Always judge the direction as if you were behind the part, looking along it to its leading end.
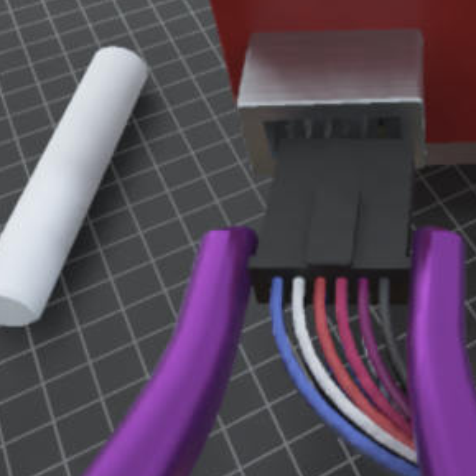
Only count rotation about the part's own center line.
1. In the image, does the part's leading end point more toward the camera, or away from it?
away
